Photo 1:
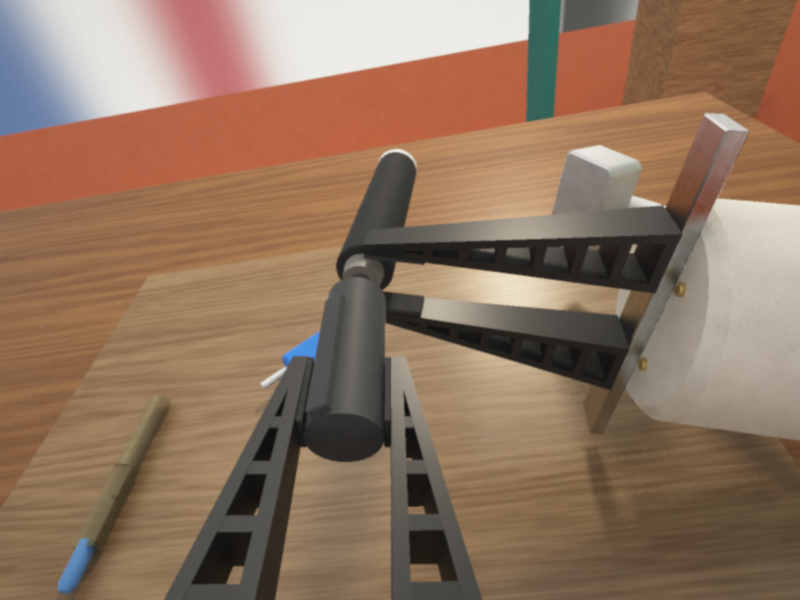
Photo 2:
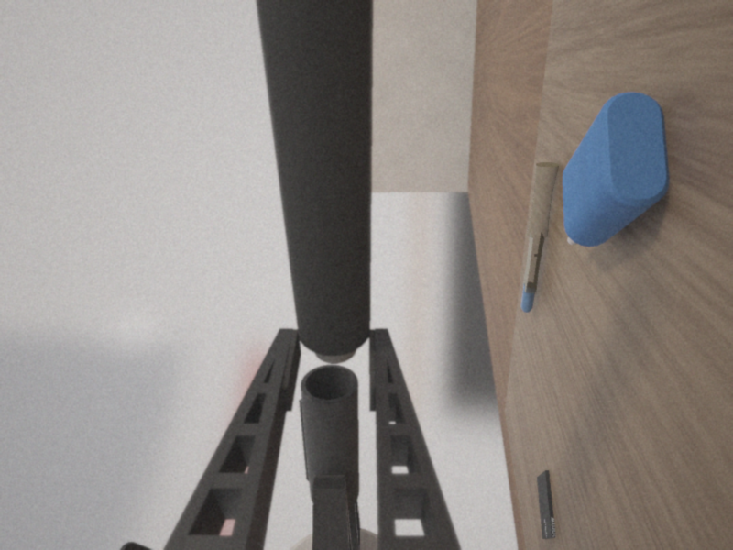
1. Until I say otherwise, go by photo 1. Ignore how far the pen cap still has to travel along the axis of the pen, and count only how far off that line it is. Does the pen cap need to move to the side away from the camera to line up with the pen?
Yes
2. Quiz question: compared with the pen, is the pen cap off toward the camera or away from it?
Toward it
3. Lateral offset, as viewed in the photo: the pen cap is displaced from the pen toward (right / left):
Right
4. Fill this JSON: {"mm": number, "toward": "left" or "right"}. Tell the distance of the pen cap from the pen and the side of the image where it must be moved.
{"mm": 1, "toward": "left"}
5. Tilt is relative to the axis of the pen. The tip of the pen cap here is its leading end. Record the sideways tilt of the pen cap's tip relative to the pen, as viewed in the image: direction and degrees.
Left, 8°
